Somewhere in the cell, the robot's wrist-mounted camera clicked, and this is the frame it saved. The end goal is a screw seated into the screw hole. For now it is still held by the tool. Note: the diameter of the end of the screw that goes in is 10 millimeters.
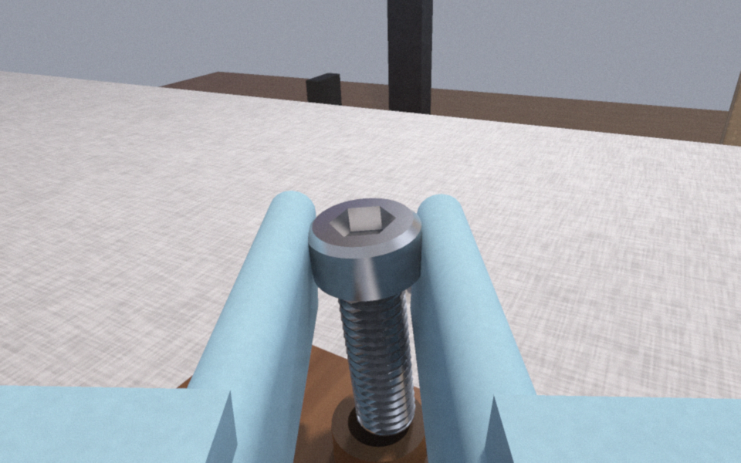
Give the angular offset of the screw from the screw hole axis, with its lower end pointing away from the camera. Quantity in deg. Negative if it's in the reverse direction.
1.7

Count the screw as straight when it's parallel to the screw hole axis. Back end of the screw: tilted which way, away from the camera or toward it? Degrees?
Toward the camera, 1.7°

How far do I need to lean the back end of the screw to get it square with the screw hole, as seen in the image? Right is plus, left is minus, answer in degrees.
3.8°

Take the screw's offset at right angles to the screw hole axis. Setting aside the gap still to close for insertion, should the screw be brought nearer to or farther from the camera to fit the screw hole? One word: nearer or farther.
nearer

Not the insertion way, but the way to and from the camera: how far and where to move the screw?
1 mm closer to the camera

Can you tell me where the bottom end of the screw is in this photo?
[386, 413]

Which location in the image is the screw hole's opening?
[378, 420]

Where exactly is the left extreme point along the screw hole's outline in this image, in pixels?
[347, 421]

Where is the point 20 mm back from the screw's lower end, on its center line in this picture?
[374, 319]

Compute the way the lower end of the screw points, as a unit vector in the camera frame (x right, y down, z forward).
[0.10, 0.87, 0.49]

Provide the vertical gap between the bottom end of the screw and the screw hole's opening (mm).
0

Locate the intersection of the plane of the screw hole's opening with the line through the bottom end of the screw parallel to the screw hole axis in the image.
[386, 415]
